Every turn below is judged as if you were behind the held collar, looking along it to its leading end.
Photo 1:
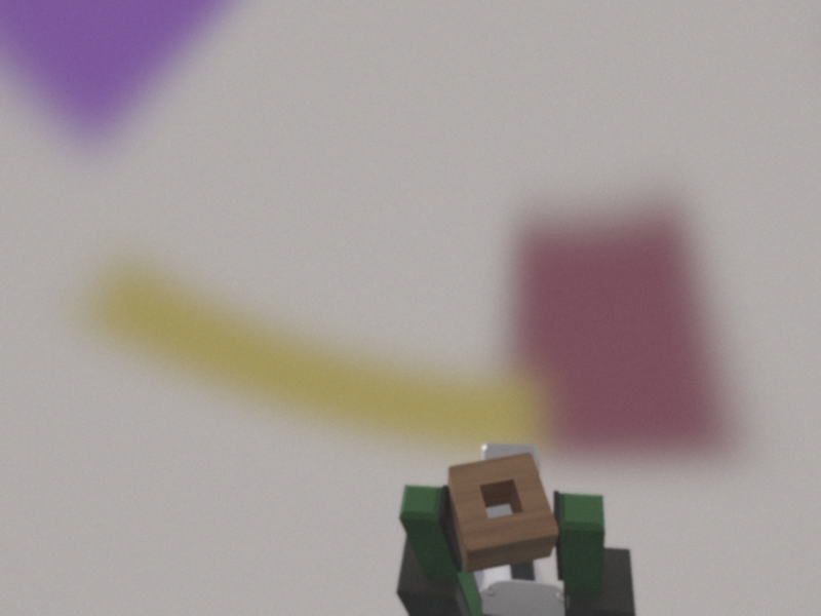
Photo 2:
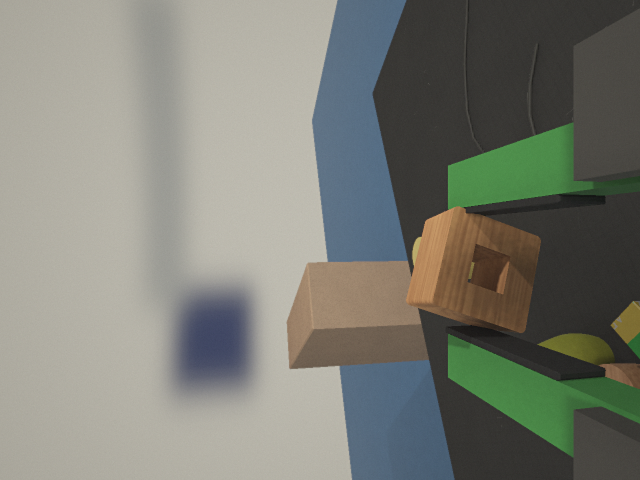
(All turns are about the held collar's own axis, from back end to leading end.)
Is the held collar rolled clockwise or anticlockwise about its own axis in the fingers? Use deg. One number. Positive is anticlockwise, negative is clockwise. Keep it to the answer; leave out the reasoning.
-19
